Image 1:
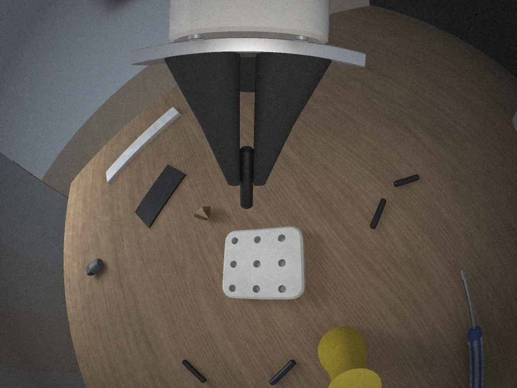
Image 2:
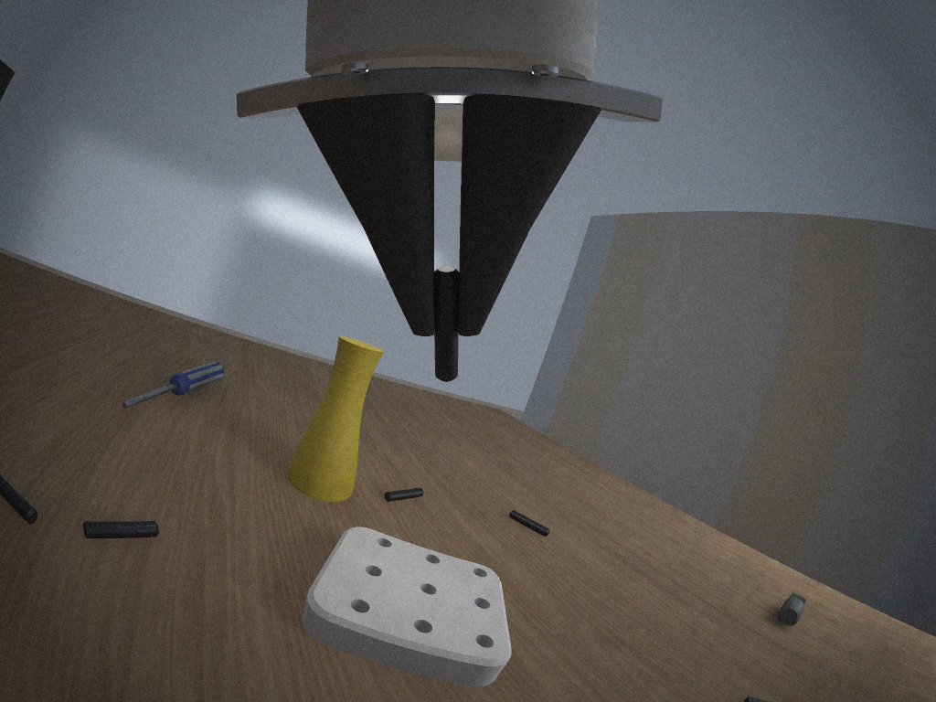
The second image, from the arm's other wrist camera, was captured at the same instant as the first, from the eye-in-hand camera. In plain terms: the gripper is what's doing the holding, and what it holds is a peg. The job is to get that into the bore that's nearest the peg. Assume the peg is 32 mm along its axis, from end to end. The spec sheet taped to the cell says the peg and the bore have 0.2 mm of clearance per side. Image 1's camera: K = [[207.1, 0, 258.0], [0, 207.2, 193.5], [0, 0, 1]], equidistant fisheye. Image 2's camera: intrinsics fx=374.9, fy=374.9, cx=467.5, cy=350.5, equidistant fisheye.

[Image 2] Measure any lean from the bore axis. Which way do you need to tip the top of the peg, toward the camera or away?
away

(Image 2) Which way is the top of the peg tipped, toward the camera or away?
toward

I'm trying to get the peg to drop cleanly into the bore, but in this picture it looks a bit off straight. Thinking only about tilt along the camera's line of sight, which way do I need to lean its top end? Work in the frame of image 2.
Away from the camera

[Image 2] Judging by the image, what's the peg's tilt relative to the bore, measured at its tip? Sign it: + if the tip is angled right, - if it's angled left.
16°

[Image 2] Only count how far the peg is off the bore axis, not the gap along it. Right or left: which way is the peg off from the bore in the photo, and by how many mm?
Right, 1.9 mm

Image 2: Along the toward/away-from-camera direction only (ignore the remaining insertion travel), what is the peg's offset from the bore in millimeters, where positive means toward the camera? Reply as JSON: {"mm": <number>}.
{"mm": -5.4}
